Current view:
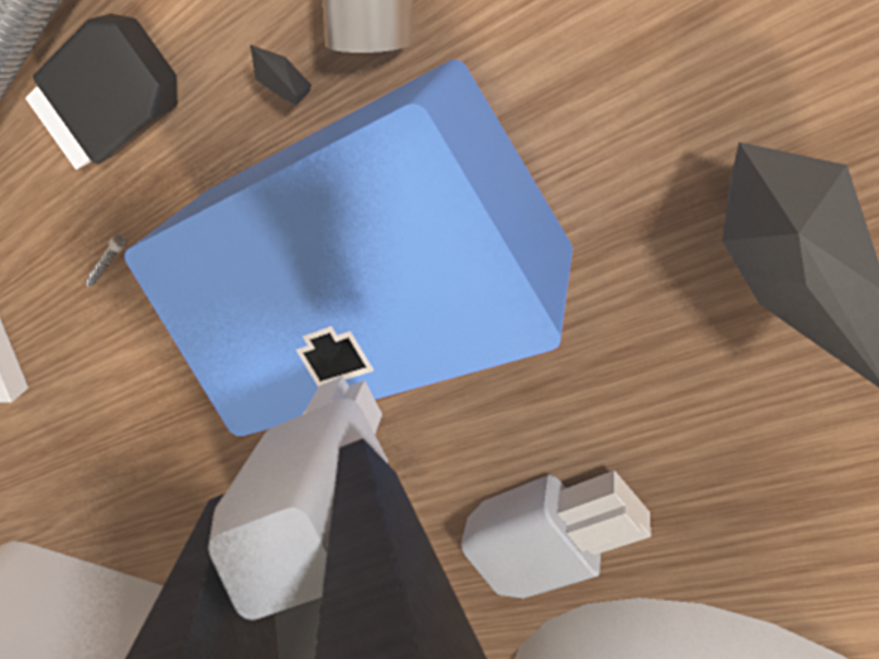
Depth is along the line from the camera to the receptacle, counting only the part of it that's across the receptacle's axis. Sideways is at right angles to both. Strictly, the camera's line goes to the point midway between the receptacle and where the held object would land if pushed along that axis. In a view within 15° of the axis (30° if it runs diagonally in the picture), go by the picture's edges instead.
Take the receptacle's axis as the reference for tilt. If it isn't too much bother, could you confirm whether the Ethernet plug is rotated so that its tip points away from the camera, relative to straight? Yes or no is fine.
Yes
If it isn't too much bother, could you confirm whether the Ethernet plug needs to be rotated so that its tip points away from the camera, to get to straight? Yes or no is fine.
No
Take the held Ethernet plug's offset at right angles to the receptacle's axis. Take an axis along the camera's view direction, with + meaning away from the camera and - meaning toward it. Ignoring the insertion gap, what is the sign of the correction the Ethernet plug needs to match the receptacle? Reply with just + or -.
+
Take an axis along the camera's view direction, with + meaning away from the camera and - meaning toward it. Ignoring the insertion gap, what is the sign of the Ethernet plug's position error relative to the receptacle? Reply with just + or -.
-
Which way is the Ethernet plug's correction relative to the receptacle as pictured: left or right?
Left
